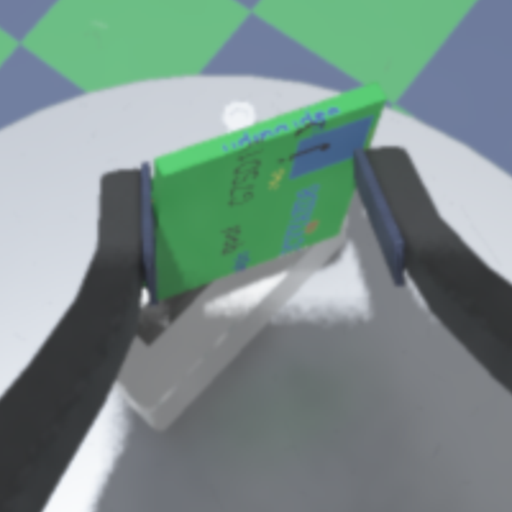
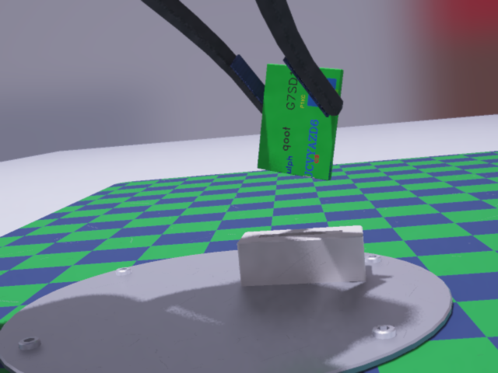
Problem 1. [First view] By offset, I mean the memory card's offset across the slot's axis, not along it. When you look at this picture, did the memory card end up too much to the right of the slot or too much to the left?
right
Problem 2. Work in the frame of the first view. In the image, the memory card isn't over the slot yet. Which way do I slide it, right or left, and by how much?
Left, 4 mm
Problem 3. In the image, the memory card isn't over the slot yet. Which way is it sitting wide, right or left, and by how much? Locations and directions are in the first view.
Right, 4 mm
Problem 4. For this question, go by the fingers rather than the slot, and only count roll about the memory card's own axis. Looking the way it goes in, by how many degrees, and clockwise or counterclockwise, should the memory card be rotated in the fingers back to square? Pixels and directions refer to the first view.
It should be rotated 18.5° clockwise back to square.
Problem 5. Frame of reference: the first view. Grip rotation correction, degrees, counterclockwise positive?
-18.5°
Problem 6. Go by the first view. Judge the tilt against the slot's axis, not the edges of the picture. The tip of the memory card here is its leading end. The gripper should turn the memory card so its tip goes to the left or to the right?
So the tip goes to the right.
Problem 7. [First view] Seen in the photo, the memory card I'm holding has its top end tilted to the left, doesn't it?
No
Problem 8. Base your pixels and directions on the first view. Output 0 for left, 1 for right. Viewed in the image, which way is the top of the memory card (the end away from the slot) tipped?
1
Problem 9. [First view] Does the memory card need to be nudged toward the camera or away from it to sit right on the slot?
Away from it
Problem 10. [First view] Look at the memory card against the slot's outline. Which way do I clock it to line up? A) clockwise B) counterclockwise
B
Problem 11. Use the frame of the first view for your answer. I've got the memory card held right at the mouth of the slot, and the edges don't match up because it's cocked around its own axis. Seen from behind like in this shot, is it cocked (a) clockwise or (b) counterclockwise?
a
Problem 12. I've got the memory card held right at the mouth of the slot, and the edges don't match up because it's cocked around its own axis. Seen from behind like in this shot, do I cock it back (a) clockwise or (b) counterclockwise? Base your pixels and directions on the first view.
b
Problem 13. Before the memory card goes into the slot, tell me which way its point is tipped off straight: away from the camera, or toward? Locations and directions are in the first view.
Toward
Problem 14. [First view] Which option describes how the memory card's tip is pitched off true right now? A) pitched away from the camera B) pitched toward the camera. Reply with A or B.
B
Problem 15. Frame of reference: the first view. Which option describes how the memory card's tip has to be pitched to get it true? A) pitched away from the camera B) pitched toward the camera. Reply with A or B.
A
